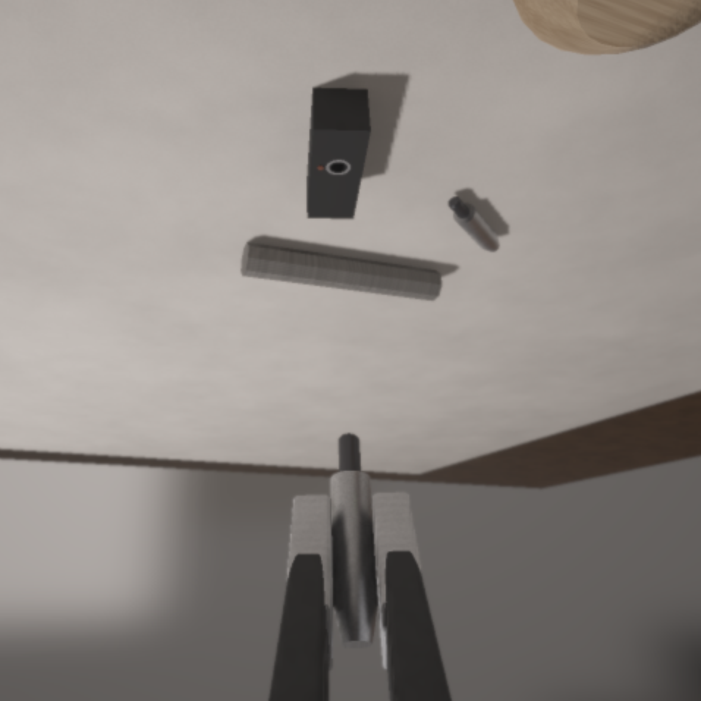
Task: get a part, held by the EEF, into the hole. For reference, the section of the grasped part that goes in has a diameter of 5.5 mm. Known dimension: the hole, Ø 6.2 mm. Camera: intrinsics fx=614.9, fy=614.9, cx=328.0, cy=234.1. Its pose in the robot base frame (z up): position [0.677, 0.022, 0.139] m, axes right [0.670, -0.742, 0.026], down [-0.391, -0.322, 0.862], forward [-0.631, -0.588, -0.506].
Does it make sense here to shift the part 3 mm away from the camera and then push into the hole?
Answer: Not yet. Tilt the part's rear end 15° away from the camera, pivoting on its tip. Then make that move, and guide it straight in.
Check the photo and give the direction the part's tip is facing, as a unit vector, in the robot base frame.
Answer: [-0.19, -0.18, -0.97]
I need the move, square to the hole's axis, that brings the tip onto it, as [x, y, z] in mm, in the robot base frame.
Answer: [-2.2, -2.6, 0.0]
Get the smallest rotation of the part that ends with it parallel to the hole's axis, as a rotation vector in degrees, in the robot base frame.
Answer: [11, -11, 0]
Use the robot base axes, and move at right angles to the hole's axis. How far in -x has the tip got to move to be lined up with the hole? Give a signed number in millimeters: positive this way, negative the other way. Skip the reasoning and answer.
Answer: 2
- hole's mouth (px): (338, 167)
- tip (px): (348, 436)
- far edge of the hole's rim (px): (338, 172)
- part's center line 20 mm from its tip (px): (352, 517)
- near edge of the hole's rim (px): (338, 161)
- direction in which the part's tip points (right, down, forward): [-0.01, -0.70, 0.71]
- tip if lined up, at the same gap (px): (349, 439)
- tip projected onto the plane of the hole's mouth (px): (337, 161)
